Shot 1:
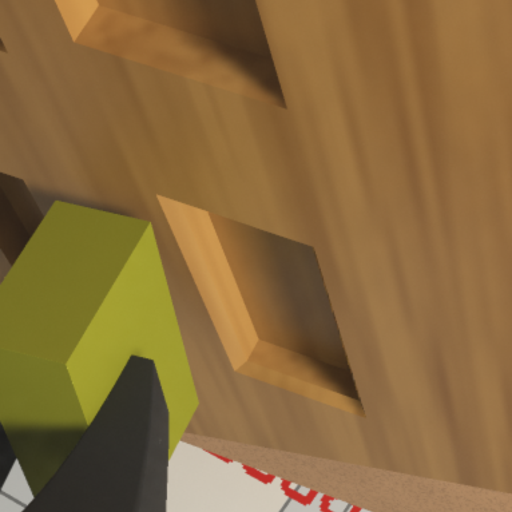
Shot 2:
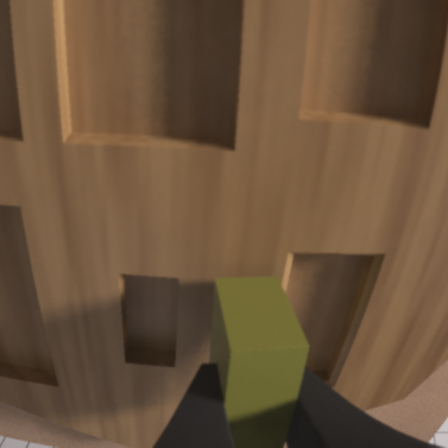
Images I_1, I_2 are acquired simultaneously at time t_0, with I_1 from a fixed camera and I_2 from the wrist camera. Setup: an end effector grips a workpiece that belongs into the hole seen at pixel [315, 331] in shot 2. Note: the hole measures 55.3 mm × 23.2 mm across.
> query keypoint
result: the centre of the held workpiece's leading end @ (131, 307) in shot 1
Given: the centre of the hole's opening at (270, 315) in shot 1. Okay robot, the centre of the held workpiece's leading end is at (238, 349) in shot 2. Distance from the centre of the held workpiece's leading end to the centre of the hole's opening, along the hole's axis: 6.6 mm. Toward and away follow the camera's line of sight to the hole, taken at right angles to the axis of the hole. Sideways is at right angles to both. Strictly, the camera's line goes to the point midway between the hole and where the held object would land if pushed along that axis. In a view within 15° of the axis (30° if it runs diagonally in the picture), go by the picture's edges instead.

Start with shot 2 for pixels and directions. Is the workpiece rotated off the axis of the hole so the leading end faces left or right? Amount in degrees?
left, 8.3°
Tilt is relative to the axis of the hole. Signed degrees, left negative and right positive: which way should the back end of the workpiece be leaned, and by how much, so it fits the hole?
-8.3°
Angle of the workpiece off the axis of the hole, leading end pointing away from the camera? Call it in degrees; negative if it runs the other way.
8.3
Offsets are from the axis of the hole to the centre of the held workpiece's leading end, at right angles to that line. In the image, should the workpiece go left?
No
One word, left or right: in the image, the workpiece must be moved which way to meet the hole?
right
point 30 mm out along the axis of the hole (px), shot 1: (186, 468)
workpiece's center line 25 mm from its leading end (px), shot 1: (65, 423)
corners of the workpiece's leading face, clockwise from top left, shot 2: (214, 277), (277, 275), (257, 405), (204, 408)
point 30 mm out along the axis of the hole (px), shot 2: (331, 415)
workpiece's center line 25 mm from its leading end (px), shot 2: (253, 412)
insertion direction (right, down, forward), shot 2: [0.11, -0.44, 0.89]
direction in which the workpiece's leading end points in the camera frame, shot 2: [0.00, -0.28, 0.96]
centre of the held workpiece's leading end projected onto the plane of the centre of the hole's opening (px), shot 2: (238, 332)
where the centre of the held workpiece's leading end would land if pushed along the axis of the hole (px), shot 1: (150, 276)
